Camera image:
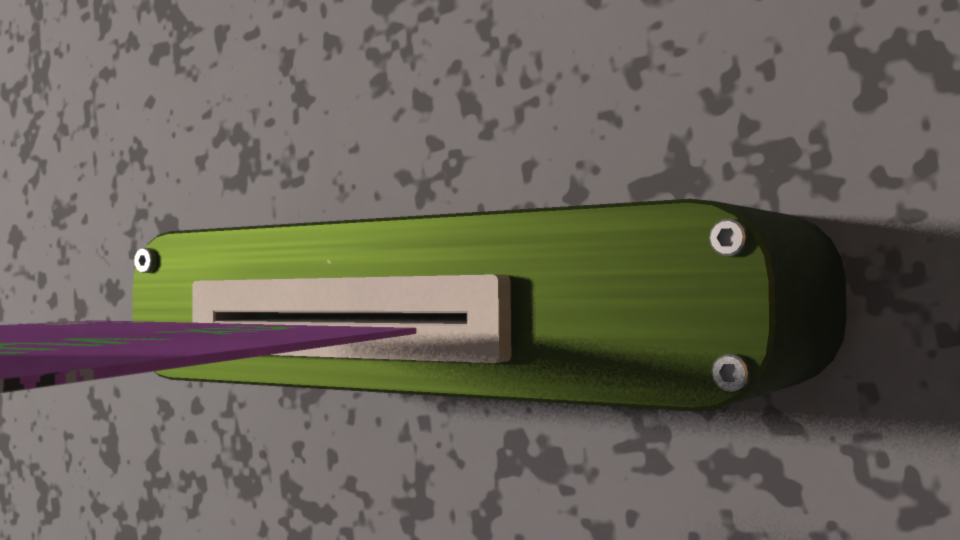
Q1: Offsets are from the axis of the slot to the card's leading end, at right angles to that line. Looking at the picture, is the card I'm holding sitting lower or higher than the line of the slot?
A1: lower

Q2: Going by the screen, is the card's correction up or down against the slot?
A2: The correction is up on the screen.

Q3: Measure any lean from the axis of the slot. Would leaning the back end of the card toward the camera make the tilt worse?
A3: Yes

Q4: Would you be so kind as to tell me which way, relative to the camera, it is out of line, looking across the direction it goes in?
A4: Away from the camera
